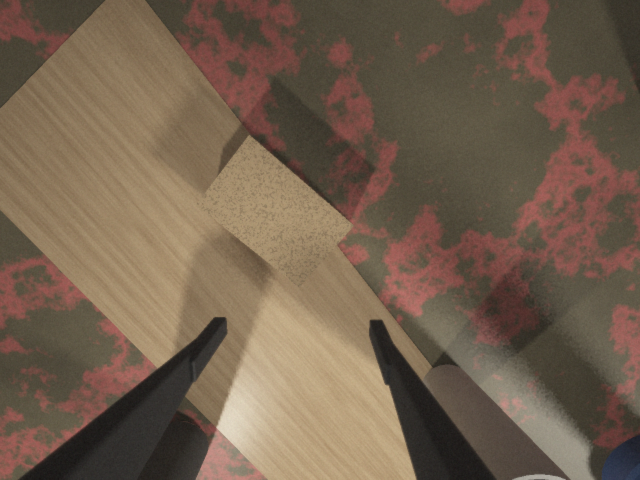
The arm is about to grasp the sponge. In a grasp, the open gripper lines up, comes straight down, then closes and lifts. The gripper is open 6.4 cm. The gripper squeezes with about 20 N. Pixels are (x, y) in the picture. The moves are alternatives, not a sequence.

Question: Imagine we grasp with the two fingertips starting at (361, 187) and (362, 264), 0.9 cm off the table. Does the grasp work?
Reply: No.

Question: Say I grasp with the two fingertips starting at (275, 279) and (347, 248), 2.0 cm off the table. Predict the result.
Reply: It slips out as the fingers close.
